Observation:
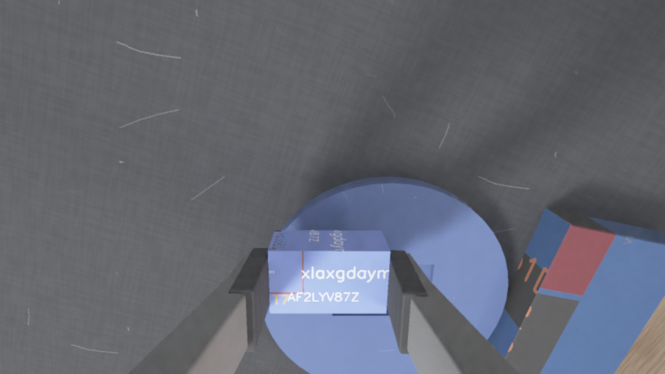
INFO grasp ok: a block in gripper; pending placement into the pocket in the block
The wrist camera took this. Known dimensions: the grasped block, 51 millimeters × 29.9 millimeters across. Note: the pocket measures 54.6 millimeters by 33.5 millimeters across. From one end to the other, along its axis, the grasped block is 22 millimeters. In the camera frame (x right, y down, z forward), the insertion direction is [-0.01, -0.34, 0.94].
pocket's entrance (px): (381, 290)
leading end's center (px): (328, 258)
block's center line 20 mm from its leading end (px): (328, 280)
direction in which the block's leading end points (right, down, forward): [-0.03, -0.26, 0.96]
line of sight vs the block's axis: 27°

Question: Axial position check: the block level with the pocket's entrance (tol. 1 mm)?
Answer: no
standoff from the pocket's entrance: 12 mm
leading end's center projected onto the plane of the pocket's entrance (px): (328, 246)

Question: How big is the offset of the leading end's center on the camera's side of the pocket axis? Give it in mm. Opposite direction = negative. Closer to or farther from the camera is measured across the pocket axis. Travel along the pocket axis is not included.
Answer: 31

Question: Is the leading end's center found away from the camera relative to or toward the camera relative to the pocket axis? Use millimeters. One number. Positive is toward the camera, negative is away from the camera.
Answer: 31

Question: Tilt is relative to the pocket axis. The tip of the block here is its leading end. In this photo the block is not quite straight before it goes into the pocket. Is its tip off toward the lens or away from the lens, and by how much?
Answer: Away from the lens, 4°

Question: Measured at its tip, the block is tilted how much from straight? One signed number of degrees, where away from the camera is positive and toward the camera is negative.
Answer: +4°

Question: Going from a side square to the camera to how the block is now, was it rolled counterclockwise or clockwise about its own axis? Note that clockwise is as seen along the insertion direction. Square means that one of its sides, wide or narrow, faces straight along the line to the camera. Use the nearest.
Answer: clockwise
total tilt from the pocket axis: 5°
